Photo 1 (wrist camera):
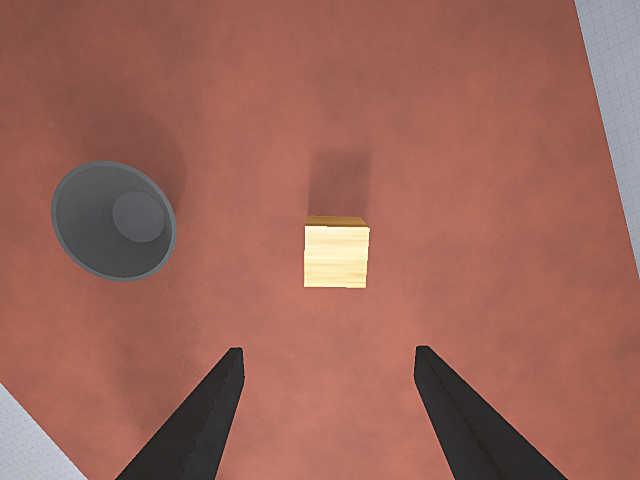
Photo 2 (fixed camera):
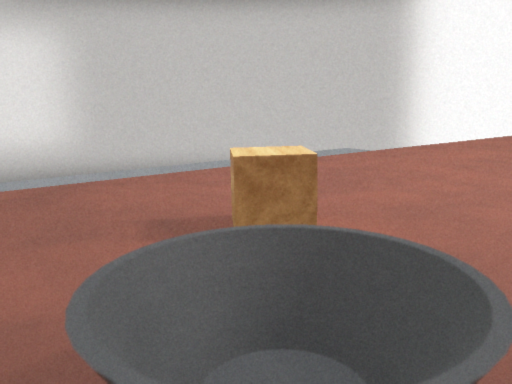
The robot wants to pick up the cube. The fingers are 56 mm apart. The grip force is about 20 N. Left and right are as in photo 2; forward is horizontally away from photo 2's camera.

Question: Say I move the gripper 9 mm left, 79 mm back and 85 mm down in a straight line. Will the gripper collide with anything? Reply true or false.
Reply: false
